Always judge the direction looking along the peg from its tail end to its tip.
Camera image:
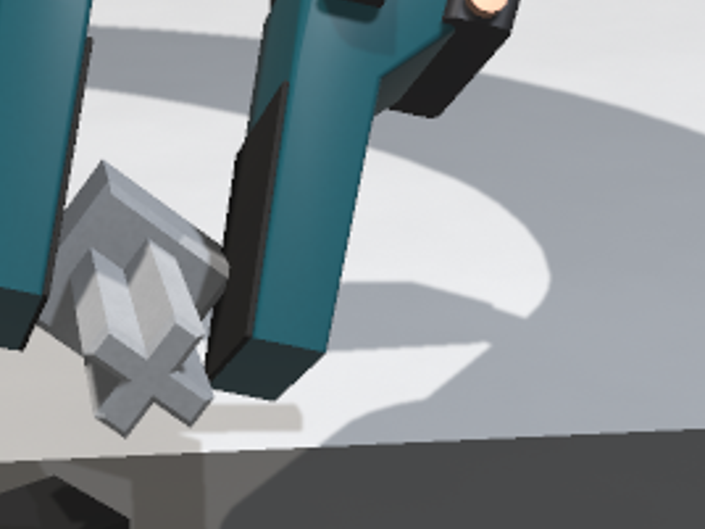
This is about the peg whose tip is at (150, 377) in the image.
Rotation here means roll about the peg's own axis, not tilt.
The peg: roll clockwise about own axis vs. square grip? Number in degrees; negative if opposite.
-24
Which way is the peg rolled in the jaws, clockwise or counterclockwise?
Counterclockwise
